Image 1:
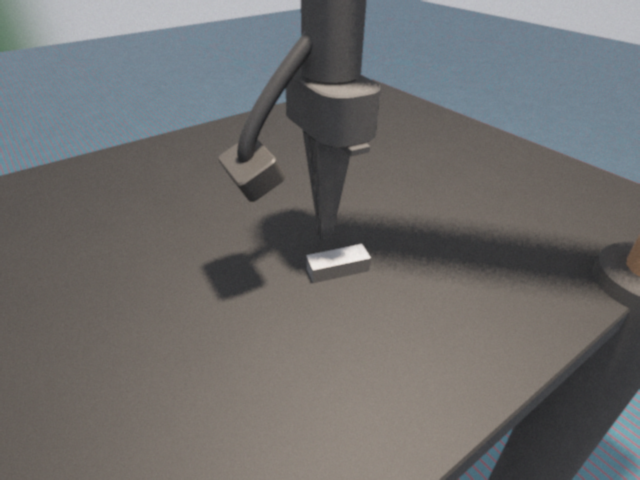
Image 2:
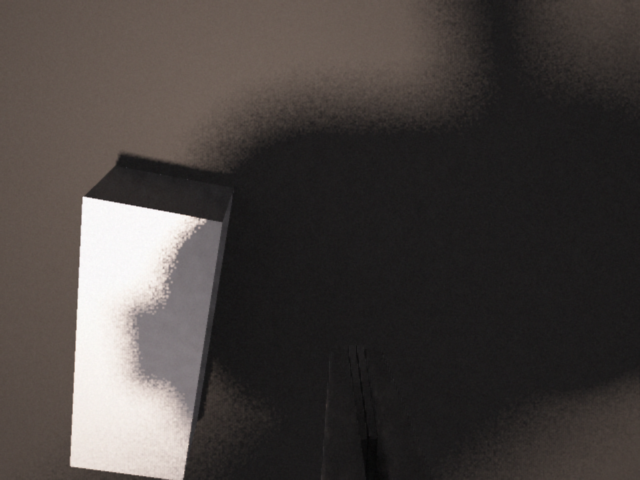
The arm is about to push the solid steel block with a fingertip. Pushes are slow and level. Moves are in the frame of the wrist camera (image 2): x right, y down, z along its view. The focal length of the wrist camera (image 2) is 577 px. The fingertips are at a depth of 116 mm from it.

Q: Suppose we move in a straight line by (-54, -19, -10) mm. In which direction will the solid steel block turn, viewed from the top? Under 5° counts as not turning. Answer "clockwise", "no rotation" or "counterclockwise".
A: counterclockwise
